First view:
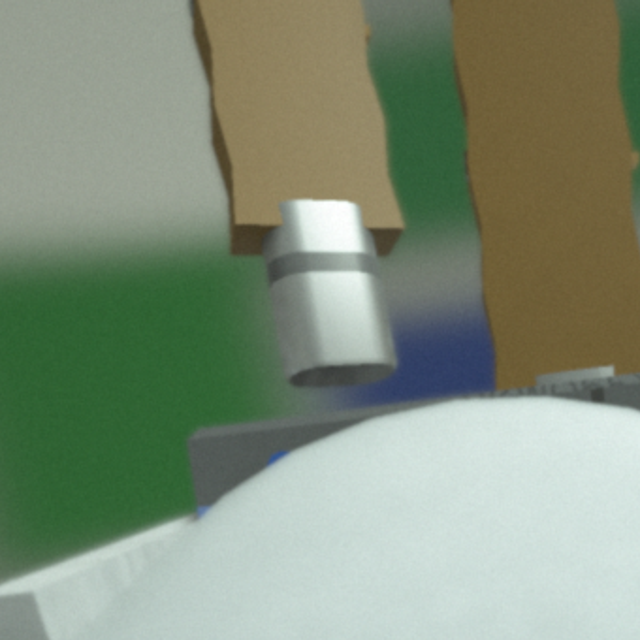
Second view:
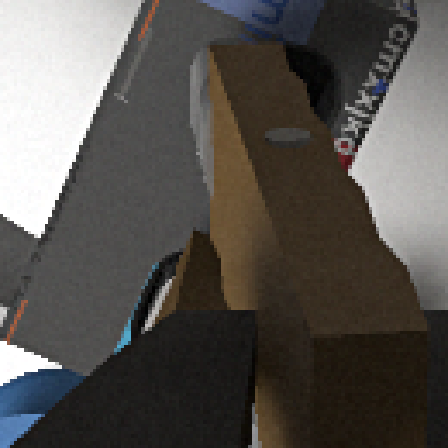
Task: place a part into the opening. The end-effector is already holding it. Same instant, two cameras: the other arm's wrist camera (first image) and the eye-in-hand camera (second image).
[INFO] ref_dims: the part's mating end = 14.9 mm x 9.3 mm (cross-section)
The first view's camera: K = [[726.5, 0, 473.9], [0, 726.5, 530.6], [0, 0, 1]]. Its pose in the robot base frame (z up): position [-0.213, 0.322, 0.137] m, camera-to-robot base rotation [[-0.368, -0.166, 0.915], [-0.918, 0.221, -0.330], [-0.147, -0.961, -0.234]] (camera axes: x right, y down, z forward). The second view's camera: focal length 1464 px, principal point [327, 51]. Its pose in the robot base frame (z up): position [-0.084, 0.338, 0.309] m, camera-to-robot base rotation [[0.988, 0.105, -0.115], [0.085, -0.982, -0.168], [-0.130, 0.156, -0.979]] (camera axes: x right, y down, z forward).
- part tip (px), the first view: [342, 376]
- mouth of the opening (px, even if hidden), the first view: [364, 422]
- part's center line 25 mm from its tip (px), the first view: [310, 196]
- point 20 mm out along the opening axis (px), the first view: [345, 280]
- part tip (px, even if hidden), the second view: [228, 94]
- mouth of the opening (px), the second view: [282, 113]
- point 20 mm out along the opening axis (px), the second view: [276, 163]
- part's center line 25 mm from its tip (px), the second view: [252, 159]
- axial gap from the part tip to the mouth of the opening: 5.8 mm
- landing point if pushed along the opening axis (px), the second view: [231, 82]
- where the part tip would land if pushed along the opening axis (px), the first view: [348, 420]
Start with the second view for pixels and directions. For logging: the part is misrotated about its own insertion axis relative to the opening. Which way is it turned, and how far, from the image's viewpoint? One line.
counterclockwise 24 degrees
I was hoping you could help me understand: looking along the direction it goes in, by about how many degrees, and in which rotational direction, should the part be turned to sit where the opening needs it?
24° clockwise
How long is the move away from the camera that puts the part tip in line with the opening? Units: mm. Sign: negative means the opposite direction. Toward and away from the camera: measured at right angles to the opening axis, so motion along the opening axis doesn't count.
2.9
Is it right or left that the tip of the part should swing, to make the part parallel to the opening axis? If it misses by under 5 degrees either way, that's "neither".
right
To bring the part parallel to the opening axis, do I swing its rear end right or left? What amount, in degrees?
9 degrees left
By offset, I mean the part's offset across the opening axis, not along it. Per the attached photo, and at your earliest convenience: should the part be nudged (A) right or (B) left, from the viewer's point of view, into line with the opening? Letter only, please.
A
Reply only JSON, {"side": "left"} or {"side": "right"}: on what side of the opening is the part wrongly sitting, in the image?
{"side": "left"}
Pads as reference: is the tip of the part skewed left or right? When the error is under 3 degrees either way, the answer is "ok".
left
